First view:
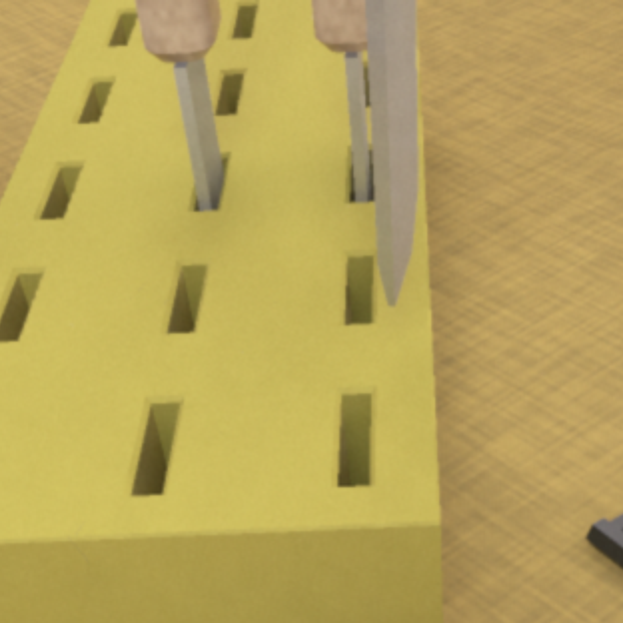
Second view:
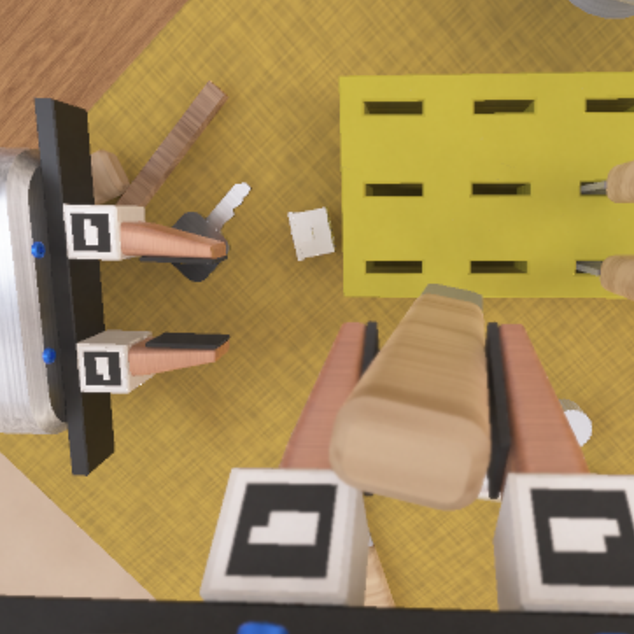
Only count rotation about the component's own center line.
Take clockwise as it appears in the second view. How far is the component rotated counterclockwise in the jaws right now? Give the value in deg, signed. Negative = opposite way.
-11

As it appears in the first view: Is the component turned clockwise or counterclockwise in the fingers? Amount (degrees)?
Clockwise, 11°
